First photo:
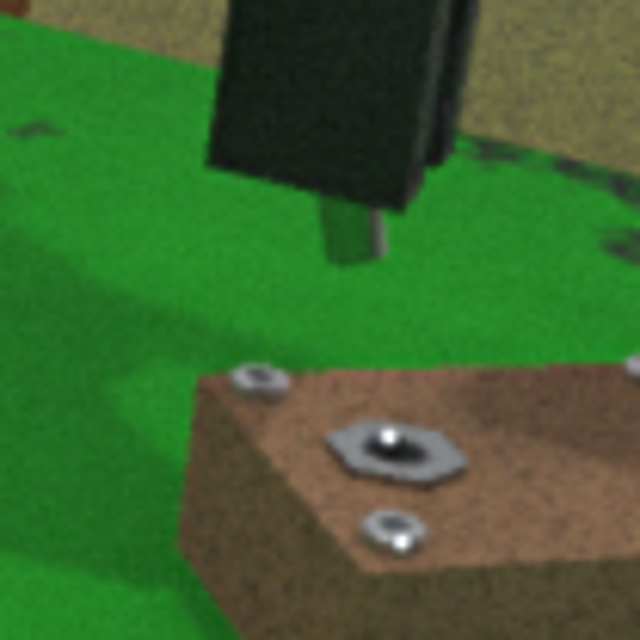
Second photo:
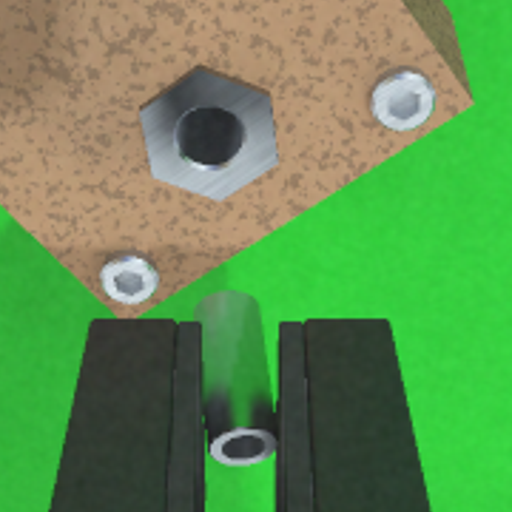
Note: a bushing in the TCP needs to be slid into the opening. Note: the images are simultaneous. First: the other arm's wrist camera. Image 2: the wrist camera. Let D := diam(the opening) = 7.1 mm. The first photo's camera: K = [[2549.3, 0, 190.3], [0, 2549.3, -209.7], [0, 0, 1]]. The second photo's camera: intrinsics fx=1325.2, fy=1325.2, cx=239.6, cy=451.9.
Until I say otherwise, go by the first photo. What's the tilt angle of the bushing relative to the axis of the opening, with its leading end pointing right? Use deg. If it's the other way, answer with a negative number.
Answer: 15.3

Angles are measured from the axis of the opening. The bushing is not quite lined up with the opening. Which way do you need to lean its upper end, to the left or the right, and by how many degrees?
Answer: To the right, 15.3°

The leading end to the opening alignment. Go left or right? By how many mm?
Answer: 7.1 mm right

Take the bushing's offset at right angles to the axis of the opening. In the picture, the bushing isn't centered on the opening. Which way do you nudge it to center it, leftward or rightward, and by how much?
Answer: Rightward, 7.1 mm
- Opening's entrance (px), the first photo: x=396, y=449
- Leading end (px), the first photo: x=356, y=254
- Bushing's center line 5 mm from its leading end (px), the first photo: x=349, y=210
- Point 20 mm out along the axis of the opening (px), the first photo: x=420, y=274
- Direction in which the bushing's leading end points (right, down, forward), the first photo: [0.16, 0.97, 0.18]
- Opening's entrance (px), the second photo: x=209, y=138
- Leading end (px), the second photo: x=226, y=312
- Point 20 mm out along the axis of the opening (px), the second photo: x=206, y=246
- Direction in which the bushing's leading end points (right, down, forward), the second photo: [-0.11, -0.84, 0.53]
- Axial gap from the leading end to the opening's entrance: 21.3 mm
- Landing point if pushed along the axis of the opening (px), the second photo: x=227, y=193
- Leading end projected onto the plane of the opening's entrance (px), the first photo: x=331, y=441

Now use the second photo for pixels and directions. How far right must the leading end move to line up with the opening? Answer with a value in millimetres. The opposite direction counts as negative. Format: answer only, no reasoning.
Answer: -2.0

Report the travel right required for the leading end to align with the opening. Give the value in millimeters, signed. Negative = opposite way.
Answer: -2.0
